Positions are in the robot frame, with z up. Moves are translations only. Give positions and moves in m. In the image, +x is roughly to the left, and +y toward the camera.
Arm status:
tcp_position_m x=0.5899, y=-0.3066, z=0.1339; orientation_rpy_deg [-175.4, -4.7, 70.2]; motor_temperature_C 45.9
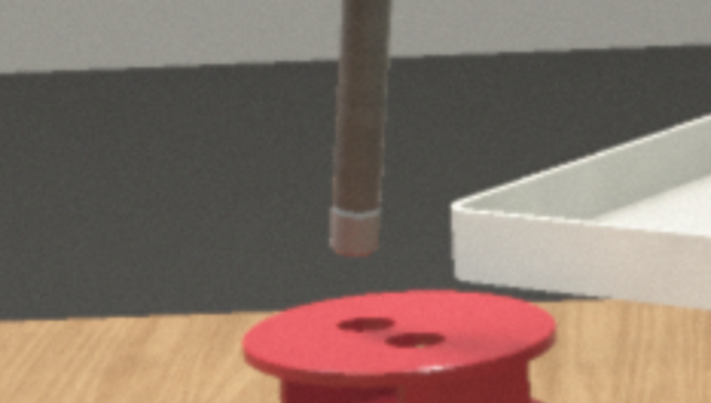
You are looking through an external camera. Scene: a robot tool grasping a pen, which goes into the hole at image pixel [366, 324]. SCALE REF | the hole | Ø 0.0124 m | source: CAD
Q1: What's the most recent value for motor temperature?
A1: 45.9 C
